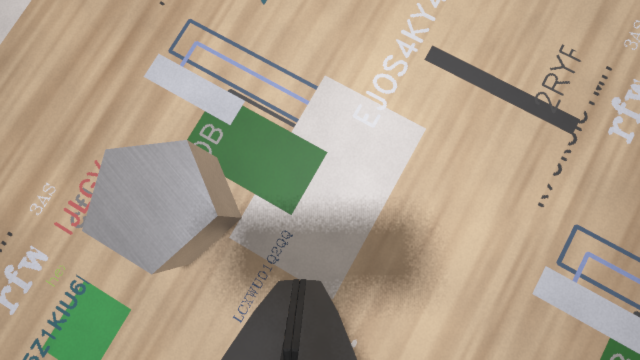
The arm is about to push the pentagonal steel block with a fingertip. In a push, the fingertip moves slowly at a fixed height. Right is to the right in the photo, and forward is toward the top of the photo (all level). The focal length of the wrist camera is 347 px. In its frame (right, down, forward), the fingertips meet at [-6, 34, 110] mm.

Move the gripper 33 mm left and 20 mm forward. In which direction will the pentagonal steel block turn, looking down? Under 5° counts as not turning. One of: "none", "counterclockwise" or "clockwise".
none

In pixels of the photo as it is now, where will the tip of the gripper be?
[200, 223]

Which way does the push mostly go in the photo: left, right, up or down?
left
